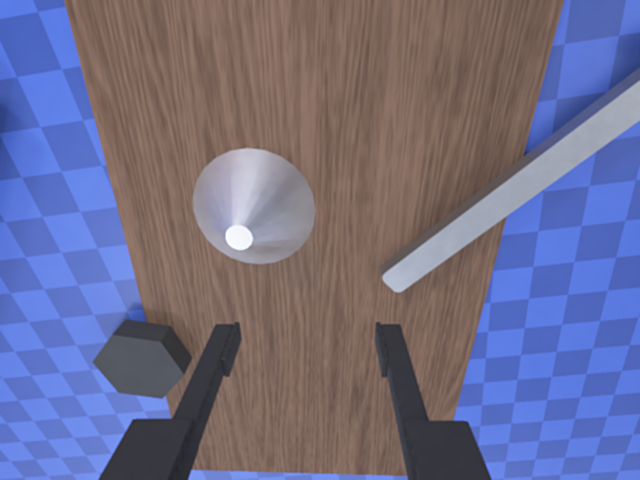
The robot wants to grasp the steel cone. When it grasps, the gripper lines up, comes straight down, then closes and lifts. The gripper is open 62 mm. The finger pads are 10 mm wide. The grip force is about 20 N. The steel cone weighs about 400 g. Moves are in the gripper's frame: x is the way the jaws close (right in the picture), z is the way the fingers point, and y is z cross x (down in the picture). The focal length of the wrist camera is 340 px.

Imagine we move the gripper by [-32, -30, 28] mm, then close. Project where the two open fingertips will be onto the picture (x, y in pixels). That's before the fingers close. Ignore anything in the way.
[184, 245] and [307, 244]

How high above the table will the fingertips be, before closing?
24 mm

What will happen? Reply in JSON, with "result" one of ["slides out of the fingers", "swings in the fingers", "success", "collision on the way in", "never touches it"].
{"result": "slides out of the fingers"}

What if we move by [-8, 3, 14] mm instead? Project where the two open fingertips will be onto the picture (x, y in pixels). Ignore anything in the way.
[231, 316] and [354, 316]

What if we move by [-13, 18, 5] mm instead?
[221, 352] and [345, 352]
